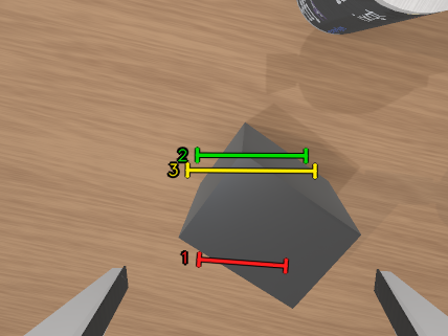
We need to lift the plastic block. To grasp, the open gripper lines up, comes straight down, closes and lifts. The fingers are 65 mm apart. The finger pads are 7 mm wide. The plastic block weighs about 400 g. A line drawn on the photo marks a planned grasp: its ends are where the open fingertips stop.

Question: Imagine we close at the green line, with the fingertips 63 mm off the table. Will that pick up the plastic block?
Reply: No
